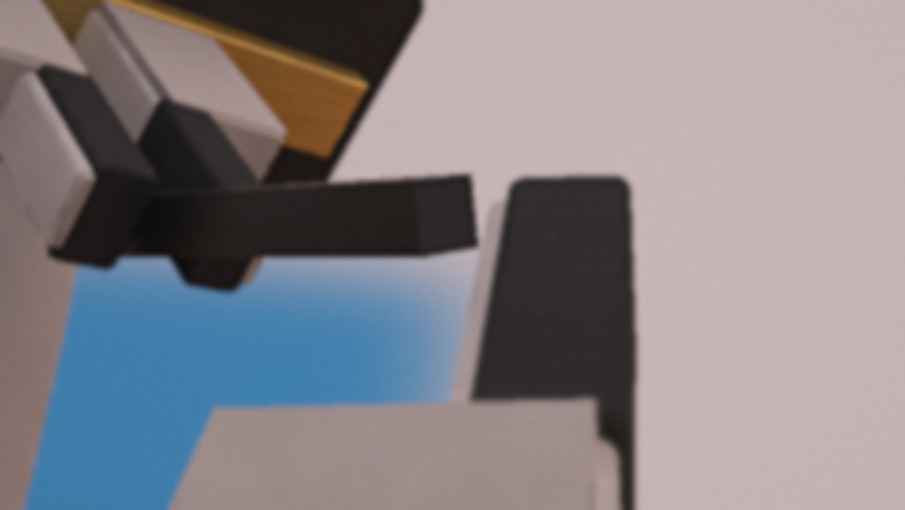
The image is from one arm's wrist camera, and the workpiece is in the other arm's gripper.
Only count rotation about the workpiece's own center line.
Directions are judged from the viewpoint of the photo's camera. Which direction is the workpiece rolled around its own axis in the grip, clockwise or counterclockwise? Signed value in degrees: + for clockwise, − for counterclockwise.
-18
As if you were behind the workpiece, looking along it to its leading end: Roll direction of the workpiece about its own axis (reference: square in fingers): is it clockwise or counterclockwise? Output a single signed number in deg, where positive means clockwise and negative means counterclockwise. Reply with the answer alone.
18
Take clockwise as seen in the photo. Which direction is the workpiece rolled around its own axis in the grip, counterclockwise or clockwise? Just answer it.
Counterclockwise
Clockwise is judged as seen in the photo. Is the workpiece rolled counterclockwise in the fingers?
Yes
